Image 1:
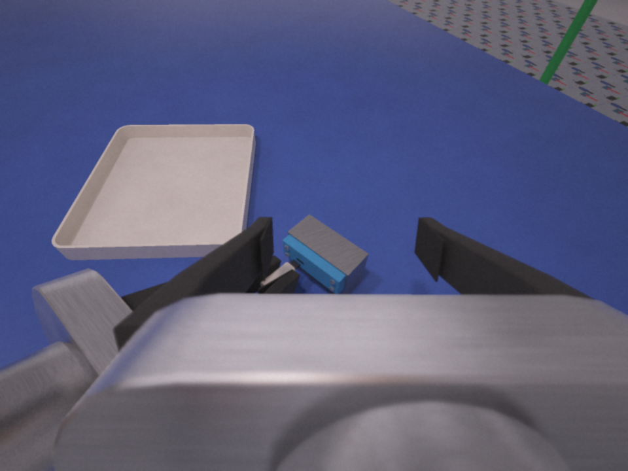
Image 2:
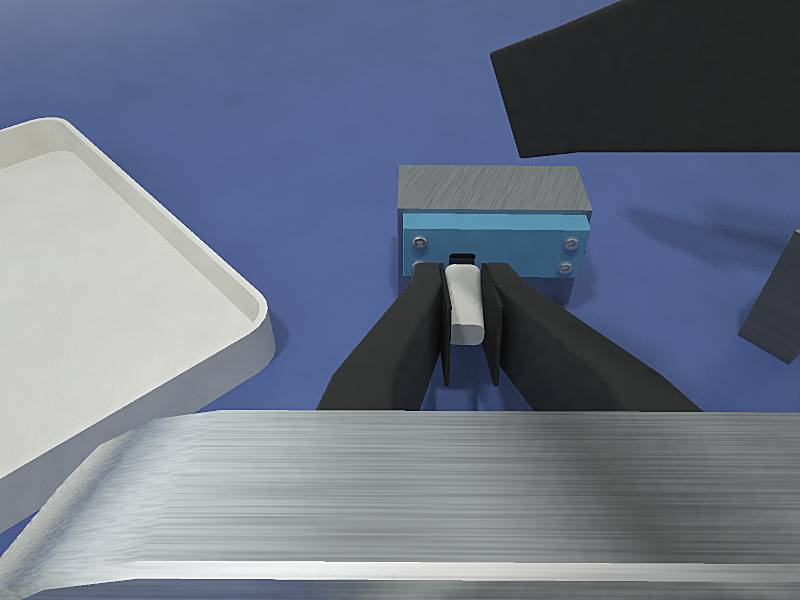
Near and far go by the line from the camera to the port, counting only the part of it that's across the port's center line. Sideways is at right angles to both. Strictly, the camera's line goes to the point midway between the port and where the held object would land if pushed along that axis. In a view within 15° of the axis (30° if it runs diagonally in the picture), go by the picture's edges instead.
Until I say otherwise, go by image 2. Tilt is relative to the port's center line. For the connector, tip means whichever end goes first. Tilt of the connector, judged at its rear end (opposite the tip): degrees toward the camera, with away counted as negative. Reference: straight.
3°

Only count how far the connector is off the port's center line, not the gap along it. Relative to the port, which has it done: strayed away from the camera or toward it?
toward
